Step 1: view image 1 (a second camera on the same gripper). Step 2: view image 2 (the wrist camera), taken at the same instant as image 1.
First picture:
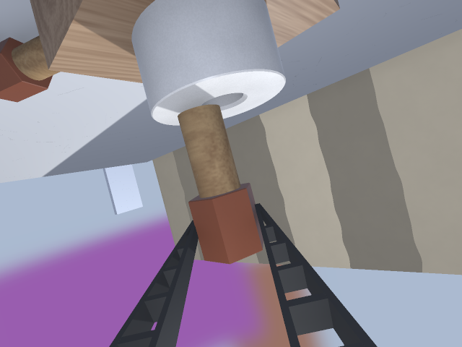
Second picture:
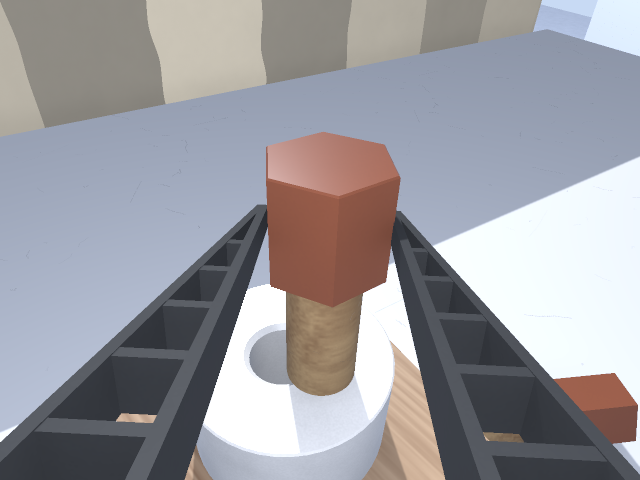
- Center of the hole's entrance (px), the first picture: (223, 103)
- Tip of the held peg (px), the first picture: (198, 111)
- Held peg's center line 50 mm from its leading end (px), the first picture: (221, 197)
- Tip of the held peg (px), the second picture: (320, 367)
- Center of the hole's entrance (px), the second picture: (283, 352)
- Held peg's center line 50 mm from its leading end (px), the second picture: (325, 255)
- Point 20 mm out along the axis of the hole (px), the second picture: (281, 315)
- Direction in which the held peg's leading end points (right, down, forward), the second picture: [-0.03, 0.81, 0.58]
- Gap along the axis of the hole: 3.3 mm
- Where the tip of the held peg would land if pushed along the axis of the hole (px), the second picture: (320, 372)
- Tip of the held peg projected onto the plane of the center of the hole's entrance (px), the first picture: (197, 106)
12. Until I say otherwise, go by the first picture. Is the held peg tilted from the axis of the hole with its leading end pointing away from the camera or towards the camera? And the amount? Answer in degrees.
Towards, 3°
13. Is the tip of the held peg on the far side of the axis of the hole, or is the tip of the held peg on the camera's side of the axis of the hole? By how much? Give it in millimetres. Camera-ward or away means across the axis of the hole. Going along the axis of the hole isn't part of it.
Camera's side, 7.2 mm
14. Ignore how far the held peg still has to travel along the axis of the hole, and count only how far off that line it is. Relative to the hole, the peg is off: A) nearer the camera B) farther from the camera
A
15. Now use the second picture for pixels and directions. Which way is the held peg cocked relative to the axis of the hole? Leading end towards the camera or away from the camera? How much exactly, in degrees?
Towards, 3°
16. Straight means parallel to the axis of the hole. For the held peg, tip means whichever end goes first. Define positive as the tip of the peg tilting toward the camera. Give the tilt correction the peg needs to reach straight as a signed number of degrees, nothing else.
-3
